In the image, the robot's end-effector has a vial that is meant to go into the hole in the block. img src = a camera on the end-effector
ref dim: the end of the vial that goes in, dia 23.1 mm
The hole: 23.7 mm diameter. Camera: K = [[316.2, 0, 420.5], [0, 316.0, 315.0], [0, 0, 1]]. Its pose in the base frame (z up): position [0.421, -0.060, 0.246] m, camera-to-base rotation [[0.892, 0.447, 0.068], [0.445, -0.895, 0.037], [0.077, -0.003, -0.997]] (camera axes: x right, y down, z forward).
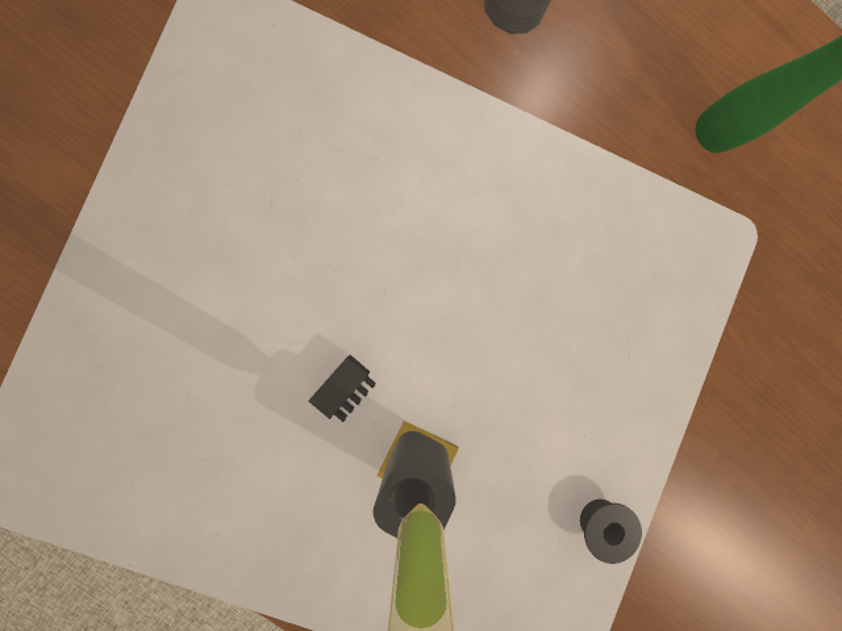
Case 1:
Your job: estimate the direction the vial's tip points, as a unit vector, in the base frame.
[0.07, 0.04, -1.00]
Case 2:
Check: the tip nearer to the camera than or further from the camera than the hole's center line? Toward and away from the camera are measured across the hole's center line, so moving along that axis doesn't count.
Further
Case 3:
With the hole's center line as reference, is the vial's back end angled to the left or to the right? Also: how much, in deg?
Right, 1°
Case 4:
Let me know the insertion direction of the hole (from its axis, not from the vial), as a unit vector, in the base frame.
[0.11, 0.00, -0.99]
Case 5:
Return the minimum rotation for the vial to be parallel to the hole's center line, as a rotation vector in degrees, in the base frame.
[-2, -2, 0]
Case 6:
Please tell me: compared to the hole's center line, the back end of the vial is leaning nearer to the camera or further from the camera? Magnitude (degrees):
Further, 3°
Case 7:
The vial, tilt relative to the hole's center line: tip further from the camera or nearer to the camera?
Nearer
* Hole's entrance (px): (412, 500)
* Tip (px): (420, 508)
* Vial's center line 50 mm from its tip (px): (420, 582)
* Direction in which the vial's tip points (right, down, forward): [0.00, 0.00, 1.00]
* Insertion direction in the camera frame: [0.02, 0.05, 1.00]
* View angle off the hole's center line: 27°
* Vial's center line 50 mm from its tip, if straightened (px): (418, 576)
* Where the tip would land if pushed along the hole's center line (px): (421, 506)
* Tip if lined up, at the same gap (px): (411, 501)
